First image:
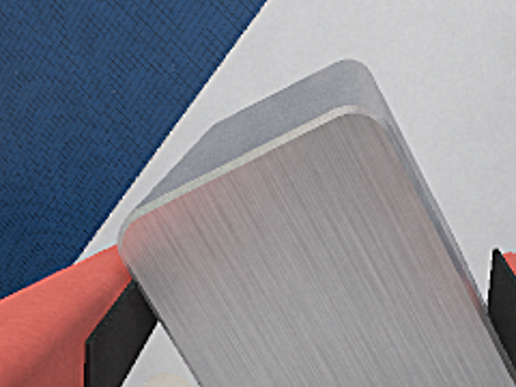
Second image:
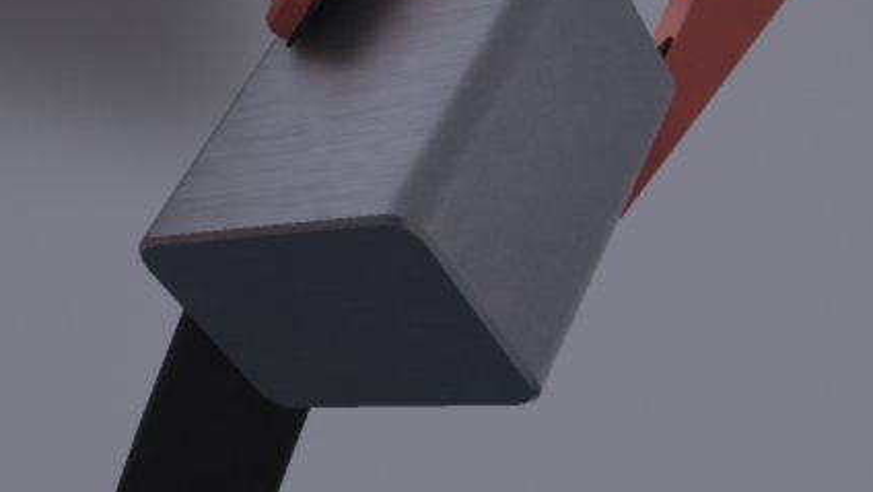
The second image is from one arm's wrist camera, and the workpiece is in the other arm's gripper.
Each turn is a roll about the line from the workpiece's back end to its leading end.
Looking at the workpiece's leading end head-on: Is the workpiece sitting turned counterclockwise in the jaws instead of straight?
no
